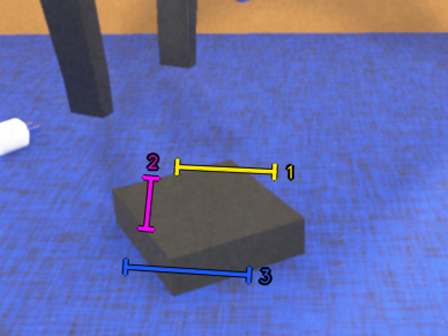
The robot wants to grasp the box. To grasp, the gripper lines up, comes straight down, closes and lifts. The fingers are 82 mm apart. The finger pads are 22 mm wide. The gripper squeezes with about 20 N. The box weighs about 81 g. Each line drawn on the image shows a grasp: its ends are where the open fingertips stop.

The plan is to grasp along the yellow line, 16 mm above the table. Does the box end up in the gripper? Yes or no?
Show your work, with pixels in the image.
Open fingertips: [177, 167] and [274, 171]
Way in: clear.
The fingers overlap it by 13 mm from their tips.
They only catch its edge, so the first finger pushes it aside.
Answer: No
